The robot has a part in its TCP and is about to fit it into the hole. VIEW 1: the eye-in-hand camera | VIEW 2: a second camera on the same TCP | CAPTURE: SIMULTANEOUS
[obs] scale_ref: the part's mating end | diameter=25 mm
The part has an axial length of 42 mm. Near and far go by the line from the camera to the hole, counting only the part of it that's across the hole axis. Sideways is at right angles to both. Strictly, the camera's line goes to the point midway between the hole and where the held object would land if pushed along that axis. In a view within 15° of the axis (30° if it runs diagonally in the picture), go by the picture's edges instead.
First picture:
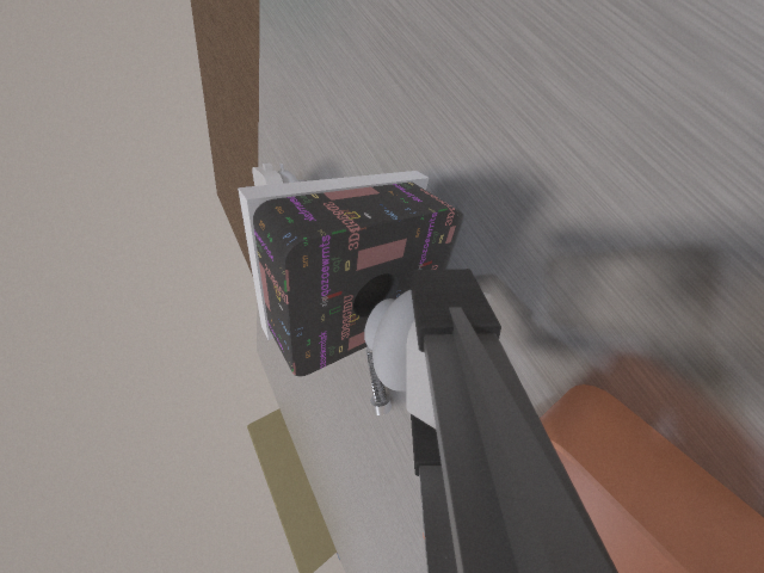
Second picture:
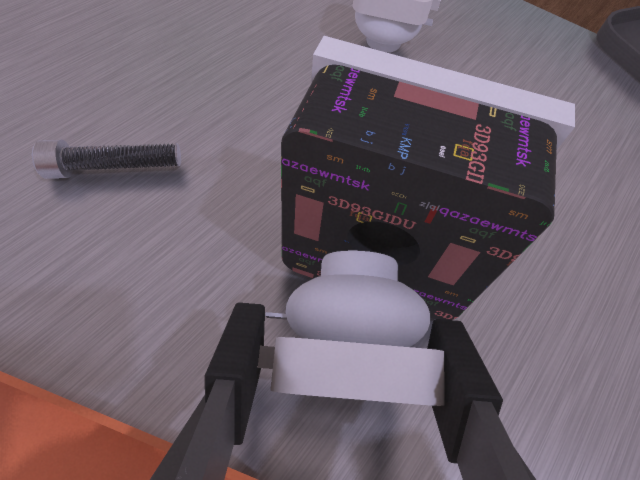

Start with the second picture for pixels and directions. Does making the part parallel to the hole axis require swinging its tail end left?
yes
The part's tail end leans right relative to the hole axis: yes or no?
yes
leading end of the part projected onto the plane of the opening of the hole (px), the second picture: (368, 233)
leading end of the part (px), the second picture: (359, 260)
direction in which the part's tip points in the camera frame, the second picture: [0.08, -0.95, 0.29]
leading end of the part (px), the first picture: (381, 323)
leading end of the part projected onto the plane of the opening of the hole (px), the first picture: (368, 307)
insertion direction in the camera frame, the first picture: [-0.59, -0.57, 0.56]
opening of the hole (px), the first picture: (376, 296)
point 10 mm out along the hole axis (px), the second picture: (375, 268)
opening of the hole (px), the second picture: (382, 244)
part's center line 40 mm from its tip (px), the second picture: (352, 387)
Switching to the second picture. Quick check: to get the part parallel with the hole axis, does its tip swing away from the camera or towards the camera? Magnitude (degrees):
away, 16 degrees
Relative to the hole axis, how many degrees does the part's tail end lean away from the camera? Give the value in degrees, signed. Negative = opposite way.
+16
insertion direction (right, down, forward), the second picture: [0.32, -0.80, 0.51]
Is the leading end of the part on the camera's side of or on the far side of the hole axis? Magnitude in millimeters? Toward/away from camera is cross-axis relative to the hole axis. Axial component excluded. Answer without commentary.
camera's side, 4 mm
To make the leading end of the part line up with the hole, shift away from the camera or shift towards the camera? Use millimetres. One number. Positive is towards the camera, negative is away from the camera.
-4
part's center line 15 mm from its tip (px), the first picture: (408, 335)
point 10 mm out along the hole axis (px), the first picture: (389, 309)
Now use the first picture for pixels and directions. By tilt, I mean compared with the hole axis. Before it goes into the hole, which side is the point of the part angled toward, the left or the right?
It's angled toward the left.
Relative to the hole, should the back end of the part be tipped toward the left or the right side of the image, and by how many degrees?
Toward the left side, 21 degrees
